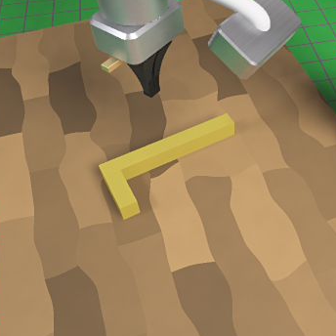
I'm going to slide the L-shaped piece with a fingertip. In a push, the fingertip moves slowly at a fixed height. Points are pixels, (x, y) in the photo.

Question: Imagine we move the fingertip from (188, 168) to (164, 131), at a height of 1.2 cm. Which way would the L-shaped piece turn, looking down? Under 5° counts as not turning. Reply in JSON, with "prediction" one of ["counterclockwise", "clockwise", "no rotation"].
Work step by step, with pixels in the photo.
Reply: In the photo, it goes mostly up.
The center of mass is at (159, 158).
The push's line passes right of the center of mass.
Pushing up, right of the center of mass, turns it counterclockwise.
Answer: {"prediction": "counterclockwise"}
